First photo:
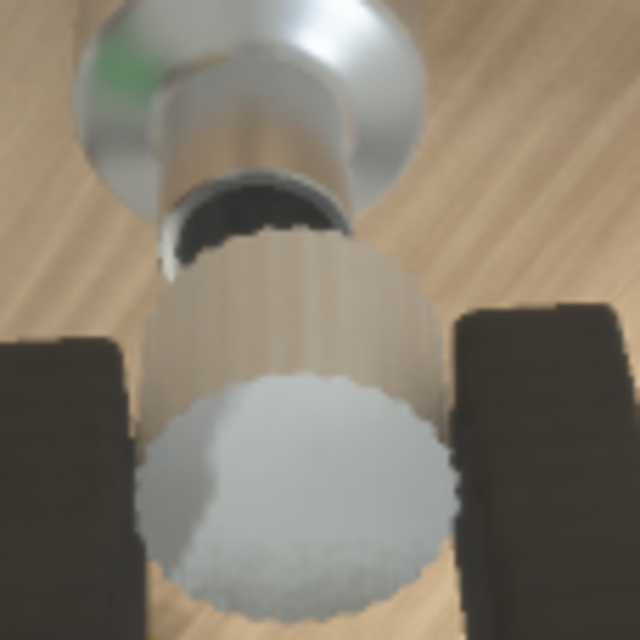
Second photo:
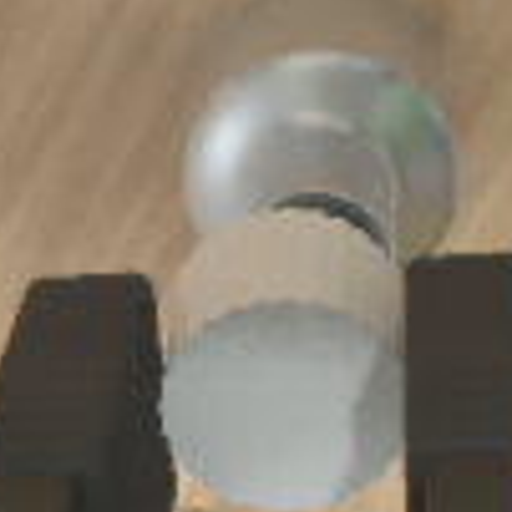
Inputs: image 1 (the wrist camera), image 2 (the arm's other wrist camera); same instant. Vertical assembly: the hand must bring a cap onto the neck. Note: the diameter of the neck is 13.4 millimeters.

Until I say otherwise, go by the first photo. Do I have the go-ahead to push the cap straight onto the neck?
Not yet. Tilt the cap's tail end 3° away from the camera, pivoting on its leading end. Move the cap 2.1 mm left. Then guide it straight on.
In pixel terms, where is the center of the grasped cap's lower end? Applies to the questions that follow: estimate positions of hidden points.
[292, 351]
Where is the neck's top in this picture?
[257, 251]
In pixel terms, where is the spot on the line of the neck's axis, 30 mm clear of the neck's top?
[267, 571]
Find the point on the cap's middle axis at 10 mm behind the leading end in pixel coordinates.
[295, 451]
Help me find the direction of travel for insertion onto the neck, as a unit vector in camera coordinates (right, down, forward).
[-0.10, -0.58, 0.81]
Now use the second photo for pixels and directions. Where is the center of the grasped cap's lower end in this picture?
[289, 311]
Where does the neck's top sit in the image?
[317, 261]
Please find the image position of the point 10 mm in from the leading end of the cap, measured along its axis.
[287, 375]
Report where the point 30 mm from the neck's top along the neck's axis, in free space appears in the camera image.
[307, 438]
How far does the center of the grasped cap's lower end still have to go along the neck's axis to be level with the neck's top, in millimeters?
10.2 mm
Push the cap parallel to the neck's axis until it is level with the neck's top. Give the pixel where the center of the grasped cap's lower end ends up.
[293, 257]
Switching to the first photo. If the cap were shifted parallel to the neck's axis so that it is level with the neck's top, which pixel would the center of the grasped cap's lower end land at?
[287, 254]
